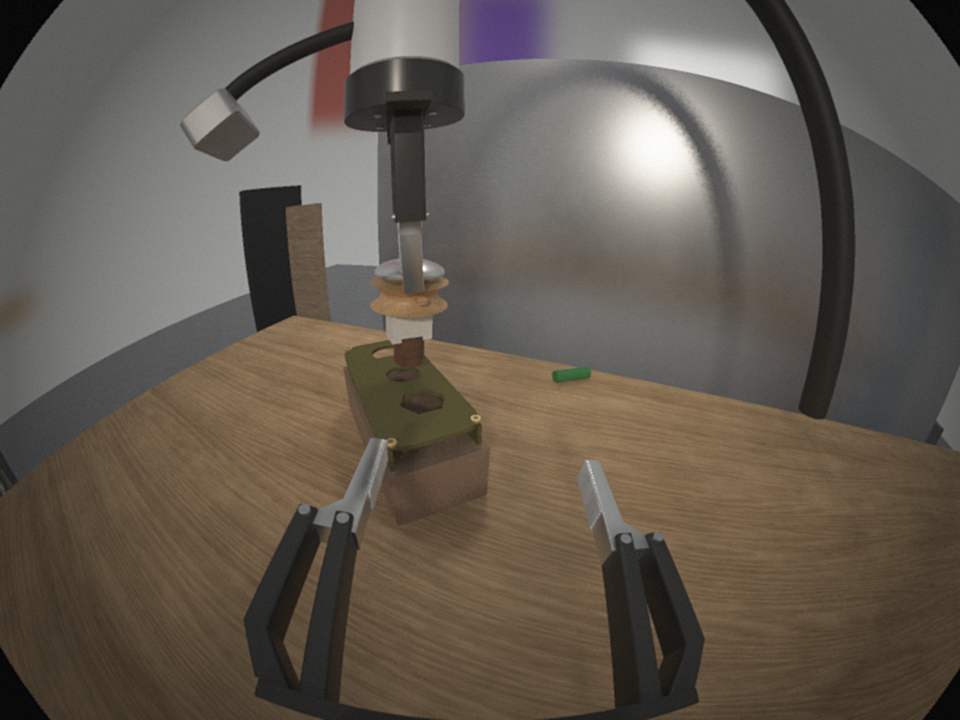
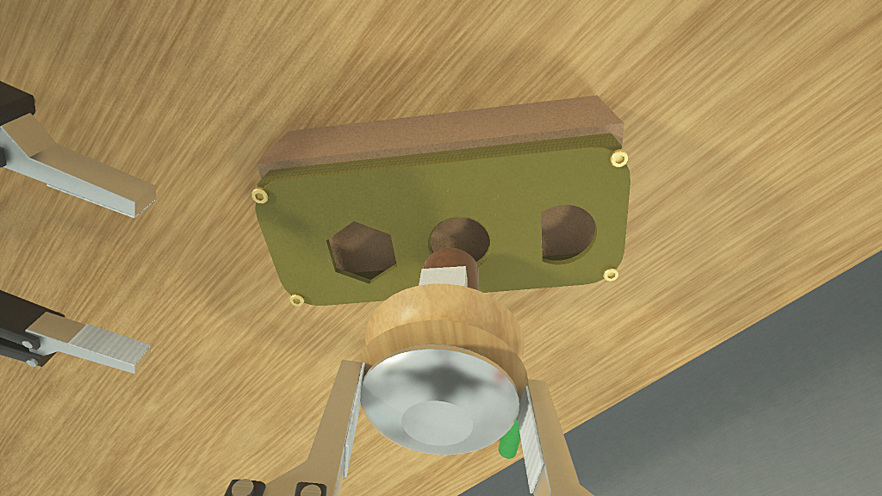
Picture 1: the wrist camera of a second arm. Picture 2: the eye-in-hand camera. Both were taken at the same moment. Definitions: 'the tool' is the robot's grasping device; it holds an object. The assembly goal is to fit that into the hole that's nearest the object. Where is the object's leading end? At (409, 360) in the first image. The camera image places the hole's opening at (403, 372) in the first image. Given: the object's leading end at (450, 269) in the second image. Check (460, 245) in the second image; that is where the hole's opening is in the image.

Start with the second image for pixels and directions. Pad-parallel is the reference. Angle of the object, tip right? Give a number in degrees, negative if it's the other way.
3
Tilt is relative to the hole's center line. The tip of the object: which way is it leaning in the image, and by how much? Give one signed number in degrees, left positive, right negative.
-2°
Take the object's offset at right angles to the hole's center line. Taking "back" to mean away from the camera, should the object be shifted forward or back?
forward
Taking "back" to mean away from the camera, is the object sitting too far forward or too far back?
too far back
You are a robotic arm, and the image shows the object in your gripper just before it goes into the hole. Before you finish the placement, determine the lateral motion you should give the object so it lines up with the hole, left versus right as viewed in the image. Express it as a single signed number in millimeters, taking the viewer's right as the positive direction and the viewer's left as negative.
+3.8 mm
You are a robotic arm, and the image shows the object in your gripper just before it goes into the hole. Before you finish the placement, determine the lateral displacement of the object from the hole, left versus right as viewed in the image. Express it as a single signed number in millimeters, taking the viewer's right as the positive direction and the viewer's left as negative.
-3.8 mm
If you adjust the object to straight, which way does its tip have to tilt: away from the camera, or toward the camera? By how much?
Away from the camera, 2 degrees
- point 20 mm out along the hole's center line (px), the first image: (401, 349)
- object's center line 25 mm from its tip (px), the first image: (408, 330)
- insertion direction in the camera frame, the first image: [-0.04, 0.89, 0.46]
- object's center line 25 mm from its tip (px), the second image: (447, 307)
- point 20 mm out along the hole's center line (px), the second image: (459, 270)
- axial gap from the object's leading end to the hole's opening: 12.2 mm
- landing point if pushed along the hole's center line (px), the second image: (451, 254)
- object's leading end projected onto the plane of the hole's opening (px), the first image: (410, 374)
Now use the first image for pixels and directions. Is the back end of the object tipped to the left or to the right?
right
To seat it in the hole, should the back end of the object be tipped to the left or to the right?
left
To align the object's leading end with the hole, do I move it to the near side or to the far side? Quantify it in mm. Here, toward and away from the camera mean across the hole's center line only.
3.0 mm to the far side
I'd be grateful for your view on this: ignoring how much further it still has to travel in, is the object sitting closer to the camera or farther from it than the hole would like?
closer
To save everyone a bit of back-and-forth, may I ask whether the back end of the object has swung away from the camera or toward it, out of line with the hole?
Toward
